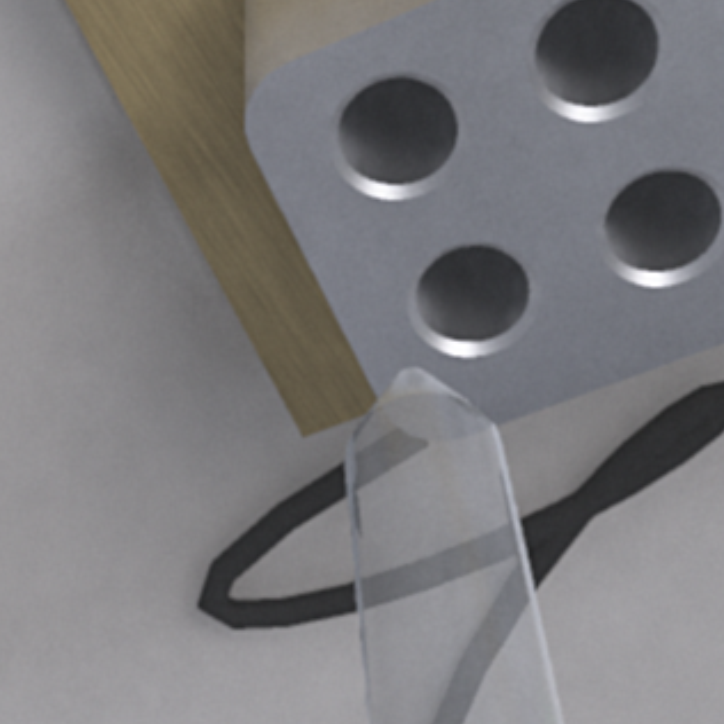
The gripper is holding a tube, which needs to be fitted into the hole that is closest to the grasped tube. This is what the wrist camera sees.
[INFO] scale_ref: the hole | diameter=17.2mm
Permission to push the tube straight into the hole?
No. Shift the tube 0.3 cm right and 0.4 cm farther from the camera. Then slide it straight in.
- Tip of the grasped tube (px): [412, 383]
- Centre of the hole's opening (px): [398, 136]
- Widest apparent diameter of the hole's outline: 121 px
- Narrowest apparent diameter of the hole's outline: 108 px
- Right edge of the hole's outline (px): [458, 127]
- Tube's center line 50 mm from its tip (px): [459, 691]
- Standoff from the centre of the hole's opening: 6.7 cm
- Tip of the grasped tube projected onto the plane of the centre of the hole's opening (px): [375, 117]
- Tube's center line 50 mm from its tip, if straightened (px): [457, 703]
